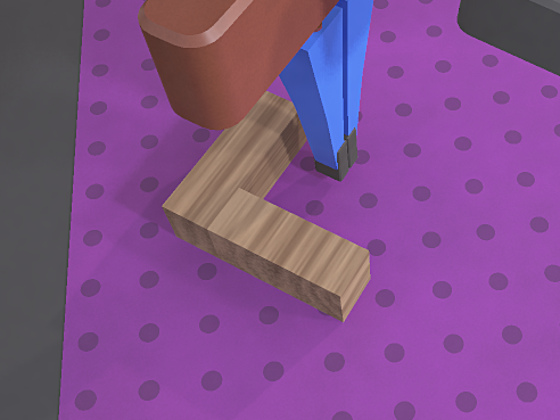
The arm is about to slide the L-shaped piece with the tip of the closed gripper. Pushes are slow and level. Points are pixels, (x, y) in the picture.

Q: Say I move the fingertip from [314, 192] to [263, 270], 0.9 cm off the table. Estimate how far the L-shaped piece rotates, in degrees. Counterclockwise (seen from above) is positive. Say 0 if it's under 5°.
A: -22
